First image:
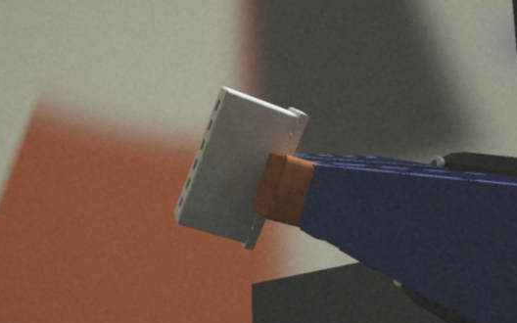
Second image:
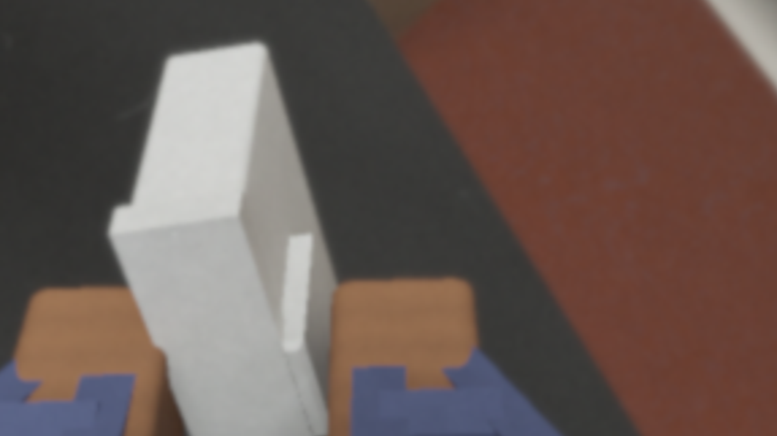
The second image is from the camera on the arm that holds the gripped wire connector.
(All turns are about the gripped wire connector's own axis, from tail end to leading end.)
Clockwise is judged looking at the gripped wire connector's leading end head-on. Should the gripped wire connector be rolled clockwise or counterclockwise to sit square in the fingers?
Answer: counterclockwise
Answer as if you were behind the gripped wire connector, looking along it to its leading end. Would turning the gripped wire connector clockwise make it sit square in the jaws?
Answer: yes
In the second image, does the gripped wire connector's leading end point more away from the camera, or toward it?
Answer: away
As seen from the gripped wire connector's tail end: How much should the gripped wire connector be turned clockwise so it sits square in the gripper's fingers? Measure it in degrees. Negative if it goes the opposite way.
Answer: +11
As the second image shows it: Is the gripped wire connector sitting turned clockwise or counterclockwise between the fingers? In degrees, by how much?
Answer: counterclockwise, 11°
